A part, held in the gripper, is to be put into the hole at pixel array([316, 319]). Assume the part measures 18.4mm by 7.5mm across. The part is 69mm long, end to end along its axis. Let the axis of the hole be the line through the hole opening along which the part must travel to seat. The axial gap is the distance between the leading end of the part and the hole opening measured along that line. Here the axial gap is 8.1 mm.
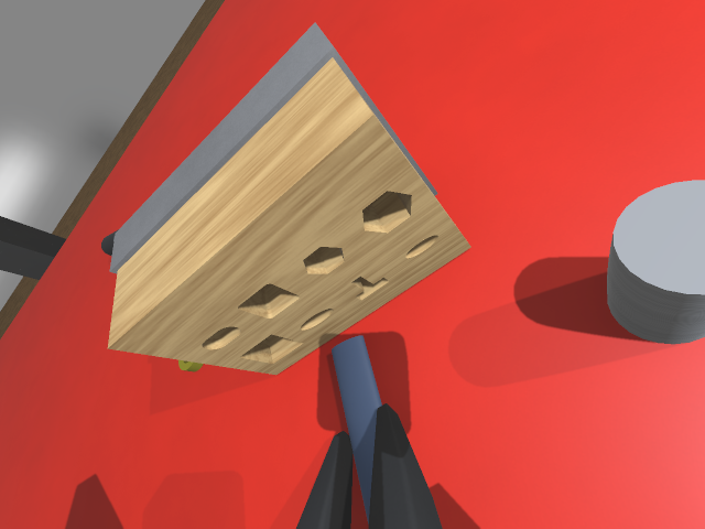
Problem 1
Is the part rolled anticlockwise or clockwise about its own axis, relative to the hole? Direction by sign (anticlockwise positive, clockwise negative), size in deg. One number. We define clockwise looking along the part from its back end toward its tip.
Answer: 0.0
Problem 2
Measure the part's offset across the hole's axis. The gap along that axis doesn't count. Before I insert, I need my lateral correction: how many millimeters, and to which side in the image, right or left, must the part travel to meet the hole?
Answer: 10.0 mm, left
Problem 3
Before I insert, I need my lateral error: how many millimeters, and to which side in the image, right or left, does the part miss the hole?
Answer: 10.0 mm, right
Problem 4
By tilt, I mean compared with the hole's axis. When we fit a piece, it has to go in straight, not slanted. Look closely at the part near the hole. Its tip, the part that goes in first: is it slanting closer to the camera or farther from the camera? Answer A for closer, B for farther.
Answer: A
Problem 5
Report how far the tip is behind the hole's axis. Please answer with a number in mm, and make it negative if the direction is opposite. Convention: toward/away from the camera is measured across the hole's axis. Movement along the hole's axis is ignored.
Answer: +16.7
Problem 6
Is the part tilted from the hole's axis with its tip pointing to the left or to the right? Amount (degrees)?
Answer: right, 4.8°
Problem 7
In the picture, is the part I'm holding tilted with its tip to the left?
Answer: No
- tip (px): (347, 343)
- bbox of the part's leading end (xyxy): [331, 335, 363, 351]
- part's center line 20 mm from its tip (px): (357, 385)
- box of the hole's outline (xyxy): [300, 308, 333, 330]
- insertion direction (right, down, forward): [-0.31, -0.75, 0.59]
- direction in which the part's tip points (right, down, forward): [-0.23, -0.80, 0.55]
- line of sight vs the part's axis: 69.1°
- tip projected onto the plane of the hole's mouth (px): (342, 328)
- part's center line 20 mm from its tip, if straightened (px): (360, 383)
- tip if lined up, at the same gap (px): (321, 335)
